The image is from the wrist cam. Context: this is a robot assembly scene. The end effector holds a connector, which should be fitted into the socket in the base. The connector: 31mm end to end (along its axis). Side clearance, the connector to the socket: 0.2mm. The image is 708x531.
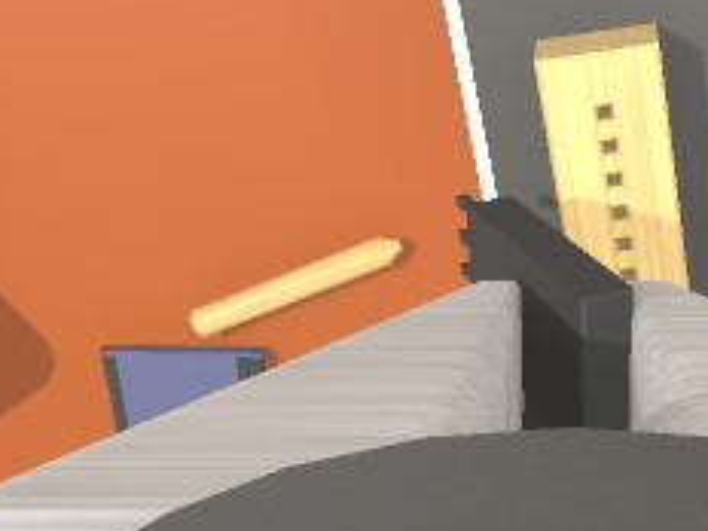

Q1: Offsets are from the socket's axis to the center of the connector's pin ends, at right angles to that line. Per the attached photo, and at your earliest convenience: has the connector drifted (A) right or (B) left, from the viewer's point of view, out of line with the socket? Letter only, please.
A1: B

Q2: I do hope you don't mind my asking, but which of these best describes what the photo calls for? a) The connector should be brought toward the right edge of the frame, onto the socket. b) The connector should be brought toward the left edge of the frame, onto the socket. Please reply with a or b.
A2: a

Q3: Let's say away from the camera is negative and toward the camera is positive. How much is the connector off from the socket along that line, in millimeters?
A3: -9 mm

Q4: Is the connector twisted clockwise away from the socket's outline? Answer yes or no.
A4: Yes

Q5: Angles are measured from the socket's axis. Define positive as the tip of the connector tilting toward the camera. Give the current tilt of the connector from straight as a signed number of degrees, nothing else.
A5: -6.8

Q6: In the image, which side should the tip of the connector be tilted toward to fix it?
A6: Right
